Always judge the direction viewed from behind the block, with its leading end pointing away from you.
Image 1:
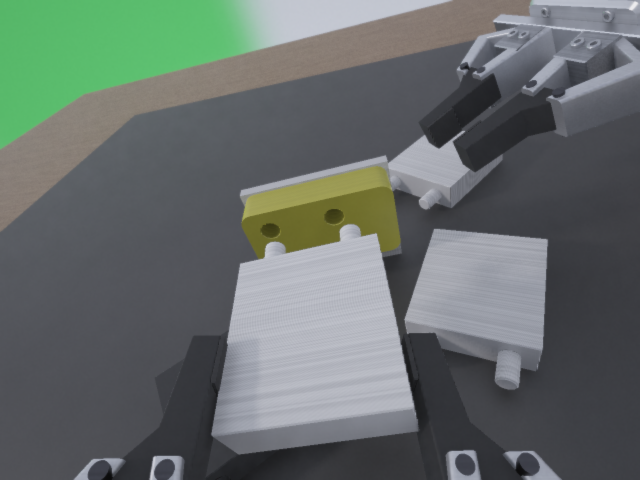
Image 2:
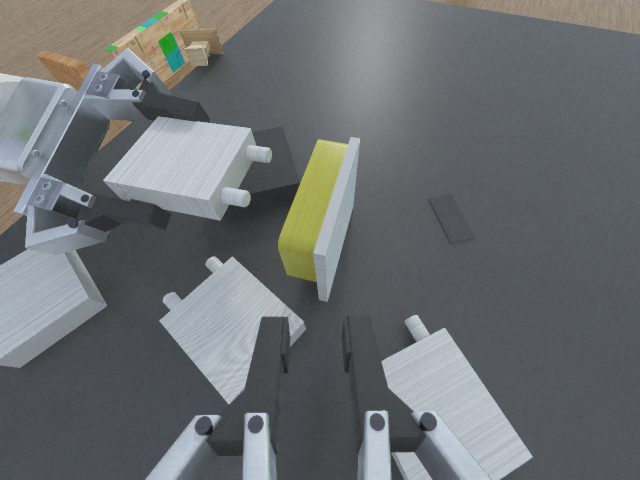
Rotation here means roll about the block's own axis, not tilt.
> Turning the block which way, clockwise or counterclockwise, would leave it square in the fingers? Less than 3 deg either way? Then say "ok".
Clockwise
